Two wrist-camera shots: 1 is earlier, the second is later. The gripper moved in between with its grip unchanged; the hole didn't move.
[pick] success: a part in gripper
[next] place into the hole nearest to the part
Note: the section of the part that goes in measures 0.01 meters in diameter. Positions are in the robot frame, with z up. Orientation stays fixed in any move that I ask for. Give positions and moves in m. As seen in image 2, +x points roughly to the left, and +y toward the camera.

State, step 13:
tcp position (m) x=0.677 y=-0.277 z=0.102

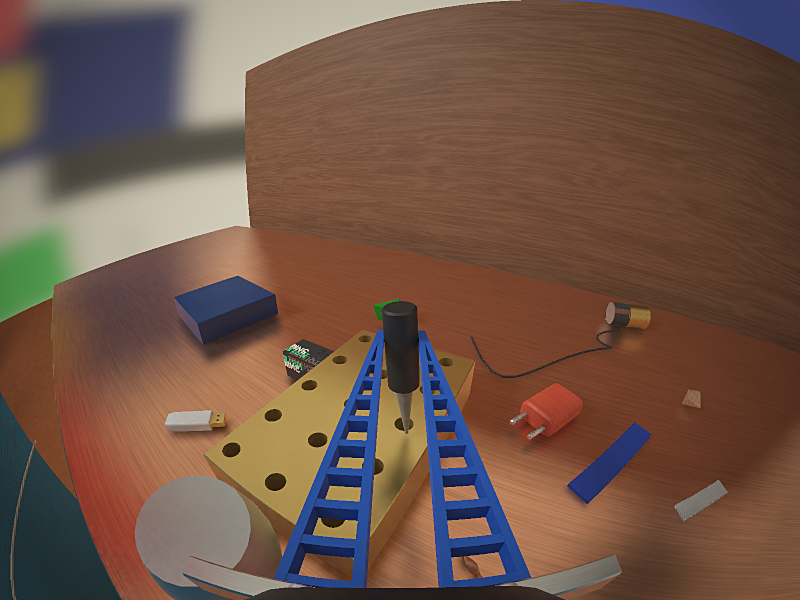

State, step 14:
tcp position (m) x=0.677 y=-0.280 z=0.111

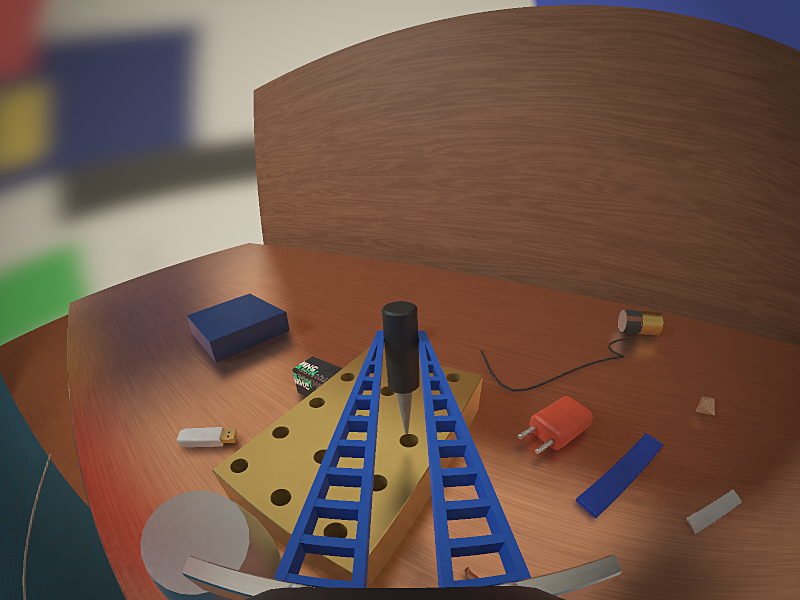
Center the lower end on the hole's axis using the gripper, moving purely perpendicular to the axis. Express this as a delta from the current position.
x=-0.002 y=-0.004 z=0.000
